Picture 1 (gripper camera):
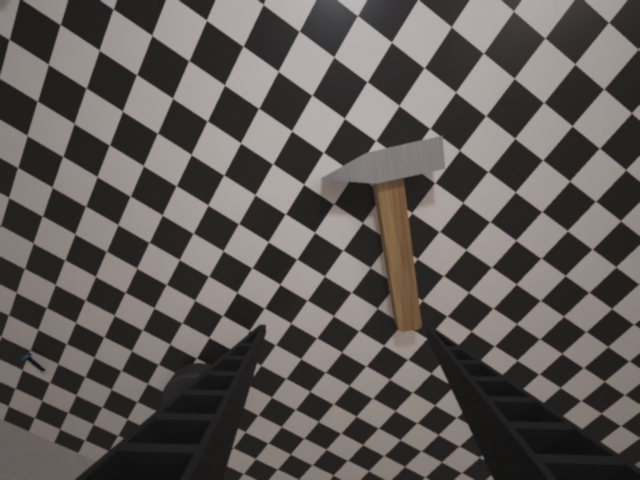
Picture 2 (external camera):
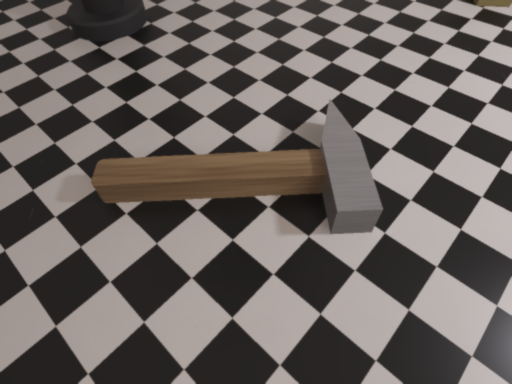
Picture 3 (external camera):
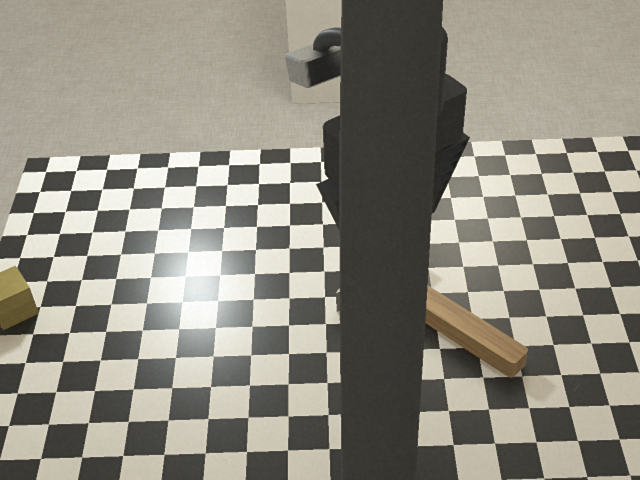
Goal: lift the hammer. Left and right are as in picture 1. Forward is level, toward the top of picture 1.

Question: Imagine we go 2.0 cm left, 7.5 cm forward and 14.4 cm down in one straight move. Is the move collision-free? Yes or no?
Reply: No
